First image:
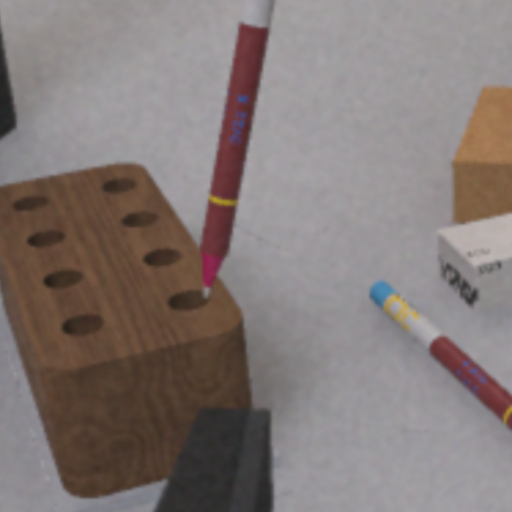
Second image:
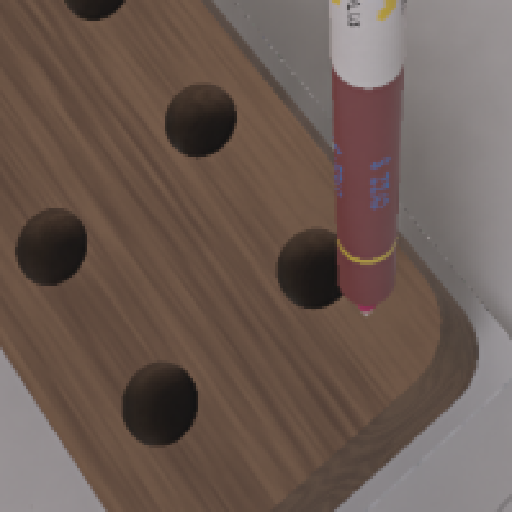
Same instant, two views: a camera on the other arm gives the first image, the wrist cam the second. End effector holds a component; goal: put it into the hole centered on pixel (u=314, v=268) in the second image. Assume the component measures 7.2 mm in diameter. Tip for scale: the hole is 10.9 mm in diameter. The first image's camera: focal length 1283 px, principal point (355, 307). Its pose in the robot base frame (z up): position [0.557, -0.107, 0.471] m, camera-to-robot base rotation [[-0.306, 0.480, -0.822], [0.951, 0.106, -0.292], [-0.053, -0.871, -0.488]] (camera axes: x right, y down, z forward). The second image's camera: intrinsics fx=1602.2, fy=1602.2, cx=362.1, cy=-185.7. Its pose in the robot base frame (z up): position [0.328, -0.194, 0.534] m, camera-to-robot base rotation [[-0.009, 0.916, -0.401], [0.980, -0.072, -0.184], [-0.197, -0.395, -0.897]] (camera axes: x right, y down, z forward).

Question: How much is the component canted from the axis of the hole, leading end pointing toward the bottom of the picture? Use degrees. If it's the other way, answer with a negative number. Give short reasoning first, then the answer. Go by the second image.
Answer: Leading end at (366, 313)
50 mm back along its center line: (367, 140)
If it were straight, that would be at (272, 257)
The difference has a component of 117.7 px toward the top of the picture
At about 9.58 px/mm, that's 117.7 / 9.58 = 12.3 mm
Its back end leans asin(12.3 / 50) = 14° that way, so its leading end points toward the bottom of the picture
Final answer: 14
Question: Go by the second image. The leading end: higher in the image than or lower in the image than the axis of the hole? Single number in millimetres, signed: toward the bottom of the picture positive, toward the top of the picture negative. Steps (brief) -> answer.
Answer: Leading end at (366, 313), hole at (314, 268)
Gap along the axis ≈ 5.6 mm
Pushed straight in, it lands at (374, 318)
Its miss has a component of 51.5 px toward the bottom of the picture
Scale that way ≈ 7.6 px/mm
Offset = 51.5 / 7.6 = 6.8 mm
Final answer: 6.8
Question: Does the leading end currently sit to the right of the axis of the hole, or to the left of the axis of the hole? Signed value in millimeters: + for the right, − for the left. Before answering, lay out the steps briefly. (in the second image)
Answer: Leading end at (366, 313), hole at (314, 268)
Gap along the axis ≈ 5.6 mm
Pushed straight in, it lands at (374, 318)
Its miss has a component of 59.9 px to the right
Scale that way ≈ 7.18 px/mm
Offset = 59.9 / 7.18 = 8.3 mm
Final answer: 8.3
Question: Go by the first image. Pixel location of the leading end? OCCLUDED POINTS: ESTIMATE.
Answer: (205, 297)
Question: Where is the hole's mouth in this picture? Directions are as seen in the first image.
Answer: (188, 300)
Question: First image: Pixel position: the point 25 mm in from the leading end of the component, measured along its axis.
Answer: (223, 201)
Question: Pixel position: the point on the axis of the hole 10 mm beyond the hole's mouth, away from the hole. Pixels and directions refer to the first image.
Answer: (184, 266)
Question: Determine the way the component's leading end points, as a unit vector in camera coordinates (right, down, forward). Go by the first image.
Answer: [-0.20, 0.93, 0.32]
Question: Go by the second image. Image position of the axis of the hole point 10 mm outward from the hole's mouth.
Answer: (297, 257)
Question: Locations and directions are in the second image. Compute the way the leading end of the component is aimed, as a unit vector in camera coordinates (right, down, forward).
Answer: [0.00, 0.62, 0.79]
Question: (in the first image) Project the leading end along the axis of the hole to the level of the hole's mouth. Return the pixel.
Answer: (208, 316)
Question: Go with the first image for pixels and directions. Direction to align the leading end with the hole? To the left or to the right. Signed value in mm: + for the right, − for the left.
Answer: -4.4
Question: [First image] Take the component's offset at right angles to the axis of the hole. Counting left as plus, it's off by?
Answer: -4.4 mm
